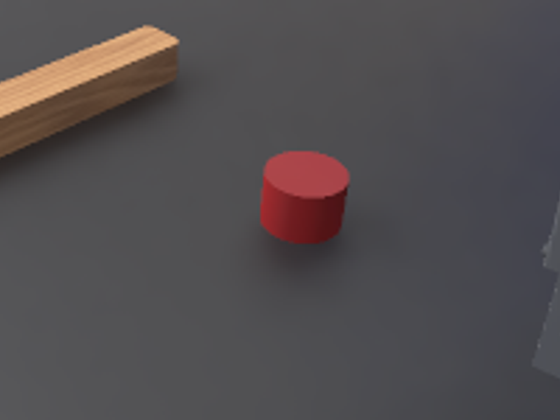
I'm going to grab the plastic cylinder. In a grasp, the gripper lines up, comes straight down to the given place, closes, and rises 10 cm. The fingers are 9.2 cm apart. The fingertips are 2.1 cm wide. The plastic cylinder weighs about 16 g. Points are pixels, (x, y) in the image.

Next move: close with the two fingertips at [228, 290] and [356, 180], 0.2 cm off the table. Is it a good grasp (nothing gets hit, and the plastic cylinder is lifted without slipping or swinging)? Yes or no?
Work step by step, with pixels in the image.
Way in: clear.
The fingers overlap it by 1.9 cm from their tips.
Width at the pads: 3.1 cm
Once gripped, the pads press on it head-on.
Weight: about 16 g
Center of mass: [303, 196], 0.5 cm horizontally from the middle of where it's gripped
The pads can hold that.
Answer: Yes
